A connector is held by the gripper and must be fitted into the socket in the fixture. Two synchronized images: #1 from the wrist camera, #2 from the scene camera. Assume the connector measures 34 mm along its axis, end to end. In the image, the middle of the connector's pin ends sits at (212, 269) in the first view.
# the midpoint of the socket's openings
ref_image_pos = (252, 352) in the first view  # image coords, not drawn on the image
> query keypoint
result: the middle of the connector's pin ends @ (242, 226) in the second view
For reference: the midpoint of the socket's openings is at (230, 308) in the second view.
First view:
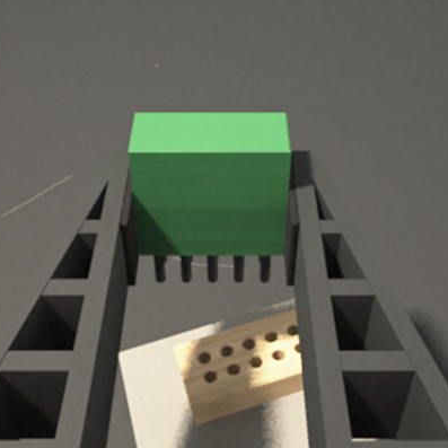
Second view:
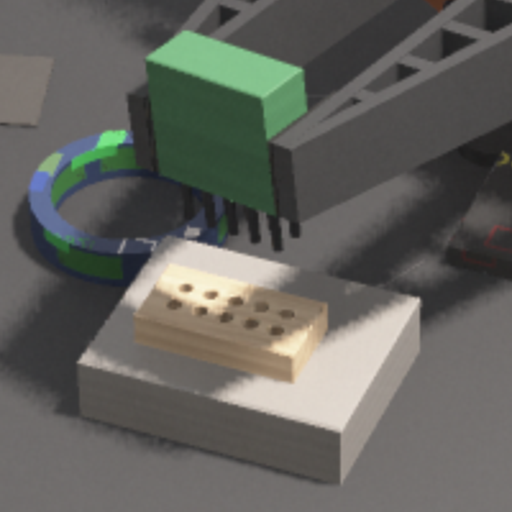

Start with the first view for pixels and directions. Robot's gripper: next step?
Tilt the connector's tail end 6.8° left, pivoting on its tip. Turn it 16.1° counterclockwise, as seen from its tail end. Move the connector 5.1 mm right and 3.4 mm closer to the camera. Then guide it straight in.
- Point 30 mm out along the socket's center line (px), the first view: (236, 254)
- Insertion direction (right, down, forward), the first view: [0.12, 0.77, 0.62]
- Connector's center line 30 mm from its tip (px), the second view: (225, 82)
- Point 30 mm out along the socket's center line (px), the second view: (227, 178)
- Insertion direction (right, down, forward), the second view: [0.01, 0.73, 0.68]
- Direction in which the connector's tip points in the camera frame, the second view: [0.09, 0.79, 0.61]
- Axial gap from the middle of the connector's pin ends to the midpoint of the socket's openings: 23.6 mm
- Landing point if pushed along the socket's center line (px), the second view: (244, 327)
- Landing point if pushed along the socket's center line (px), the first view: (227, 343)
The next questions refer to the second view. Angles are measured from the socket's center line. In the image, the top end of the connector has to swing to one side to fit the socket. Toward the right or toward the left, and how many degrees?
Toward the right, 4.8°
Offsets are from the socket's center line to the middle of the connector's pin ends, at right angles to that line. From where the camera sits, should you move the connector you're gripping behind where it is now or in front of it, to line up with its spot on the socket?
Behind
